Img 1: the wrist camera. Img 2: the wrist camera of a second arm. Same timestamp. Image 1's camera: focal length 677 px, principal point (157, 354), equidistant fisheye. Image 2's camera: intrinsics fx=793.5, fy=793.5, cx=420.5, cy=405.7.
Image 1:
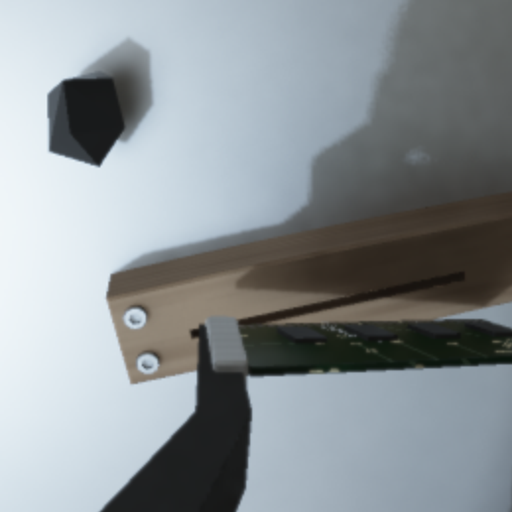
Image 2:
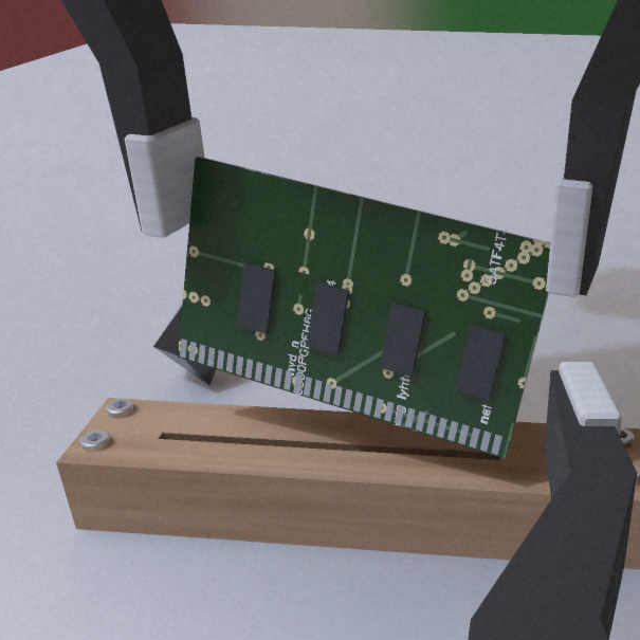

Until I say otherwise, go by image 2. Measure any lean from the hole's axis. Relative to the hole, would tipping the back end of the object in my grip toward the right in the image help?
No
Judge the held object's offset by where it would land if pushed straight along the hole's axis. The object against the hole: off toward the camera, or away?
toward the camera
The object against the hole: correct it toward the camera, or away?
away
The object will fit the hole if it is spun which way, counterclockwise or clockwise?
counterclockwise
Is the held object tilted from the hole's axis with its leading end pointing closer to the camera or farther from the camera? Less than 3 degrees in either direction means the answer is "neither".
closer
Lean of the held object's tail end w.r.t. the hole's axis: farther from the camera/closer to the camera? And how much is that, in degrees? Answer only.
farther, 10 degrees
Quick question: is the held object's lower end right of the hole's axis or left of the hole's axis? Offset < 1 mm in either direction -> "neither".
right
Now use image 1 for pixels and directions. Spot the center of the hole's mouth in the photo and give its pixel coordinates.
(332, 304)
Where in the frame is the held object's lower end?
(354, 325)
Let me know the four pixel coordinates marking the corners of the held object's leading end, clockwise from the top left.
(210, 325), (476, 318), (476, 325), (210, 333)
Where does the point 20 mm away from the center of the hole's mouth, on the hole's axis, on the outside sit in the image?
(356, 341)
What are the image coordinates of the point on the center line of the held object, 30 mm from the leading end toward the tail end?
(420, 354)
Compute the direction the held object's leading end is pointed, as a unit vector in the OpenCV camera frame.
[-0.11, -0.21, 0.97]
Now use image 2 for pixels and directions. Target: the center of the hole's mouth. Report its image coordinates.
(327, 445)
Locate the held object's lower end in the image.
(335, 404)
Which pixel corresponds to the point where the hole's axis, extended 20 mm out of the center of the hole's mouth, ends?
(321, 353)
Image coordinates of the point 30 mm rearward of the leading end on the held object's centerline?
(362, 242)
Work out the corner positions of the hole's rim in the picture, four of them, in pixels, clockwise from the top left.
(166, 432), (496, 452), (496, 459), (161, 438)
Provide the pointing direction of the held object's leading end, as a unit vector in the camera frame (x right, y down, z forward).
[-0.19, 0.91, 0.36]
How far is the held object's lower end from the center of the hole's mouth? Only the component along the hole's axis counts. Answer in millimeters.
10.2 mm
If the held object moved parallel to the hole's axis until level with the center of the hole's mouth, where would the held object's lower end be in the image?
(337, 450)
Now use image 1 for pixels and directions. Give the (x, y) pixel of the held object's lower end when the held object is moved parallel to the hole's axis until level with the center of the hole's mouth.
(342, 307)
